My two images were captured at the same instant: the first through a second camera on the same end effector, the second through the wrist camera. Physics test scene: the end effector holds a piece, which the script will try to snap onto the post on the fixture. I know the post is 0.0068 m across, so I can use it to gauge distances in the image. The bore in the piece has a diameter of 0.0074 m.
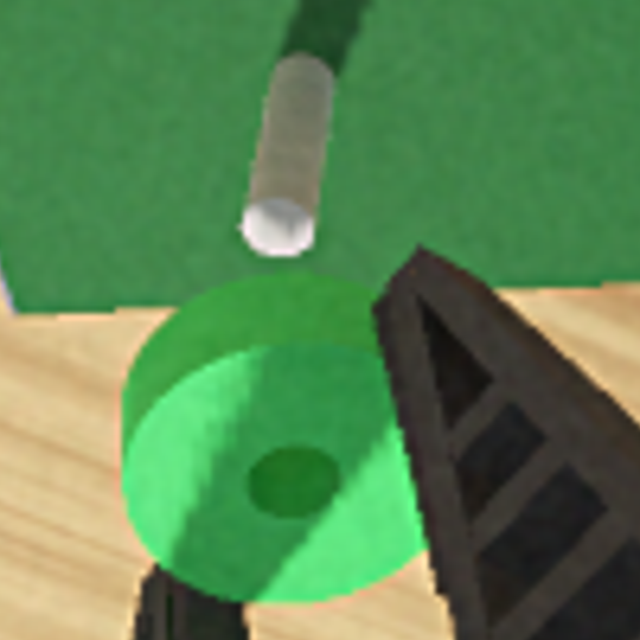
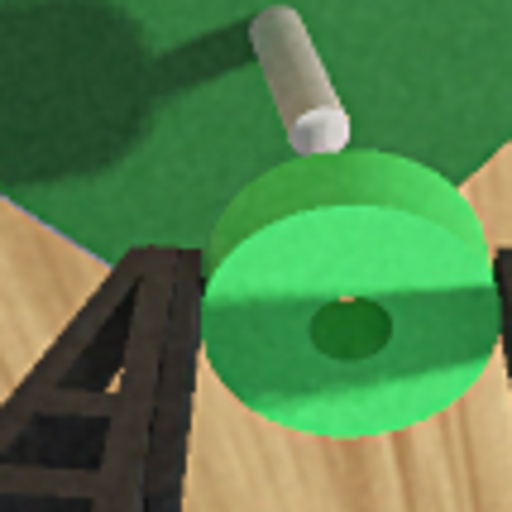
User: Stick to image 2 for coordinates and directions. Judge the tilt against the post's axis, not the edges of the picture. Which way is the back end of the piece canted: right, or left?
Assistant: It's canted left.
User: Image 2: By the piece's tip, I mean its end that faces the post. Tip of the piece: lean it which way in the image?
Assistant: Left
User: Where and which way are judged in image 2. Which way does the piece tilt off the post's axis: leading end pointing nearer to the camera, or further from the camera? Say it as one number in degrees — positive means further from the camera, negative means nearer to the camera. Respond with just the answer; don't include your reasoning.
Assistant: 9
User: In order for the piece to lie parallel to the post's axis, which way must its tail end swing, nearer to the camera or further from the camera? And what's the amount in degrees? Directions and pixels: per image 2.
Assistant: further, 9°
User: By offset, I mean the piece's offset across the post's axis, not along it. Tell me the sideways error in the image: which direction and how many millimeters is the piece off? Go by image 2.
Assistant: Left, 2.7 mm
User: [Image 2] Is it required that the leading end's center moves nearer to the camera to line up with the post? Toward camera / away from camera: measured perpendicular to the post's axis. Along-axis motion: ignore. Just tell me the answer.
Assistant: no
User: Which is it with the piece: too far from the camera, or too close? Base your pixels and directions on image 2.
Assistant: Too close to the camera, 2.6 mm.
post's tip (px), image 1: (277, 227)
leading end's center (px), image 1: (282, 406)
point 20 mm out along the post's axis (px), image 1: (251, 377)
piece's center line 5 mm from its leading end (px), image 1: (288, 445)
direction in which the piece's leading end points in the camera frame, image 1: [-0.05, -0.57, 0.82]
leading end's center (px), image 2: (347, 267)
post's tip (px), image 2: (320, 133)
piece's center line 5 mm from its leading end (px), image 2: (349, 298)
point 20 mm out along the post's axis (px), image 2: (367, 243)
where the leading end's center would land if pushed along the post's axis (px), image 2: (290, 125)
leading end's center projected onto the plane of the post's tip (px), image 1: (312, 214)
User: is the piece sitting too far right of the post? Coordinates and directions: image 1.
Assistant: yes
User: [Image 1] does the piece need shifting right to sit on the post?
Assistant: no
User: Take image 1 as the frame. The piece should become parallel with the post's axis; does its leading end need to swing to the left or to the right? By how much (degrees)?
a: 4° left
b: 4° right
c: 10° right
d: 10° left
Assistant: c
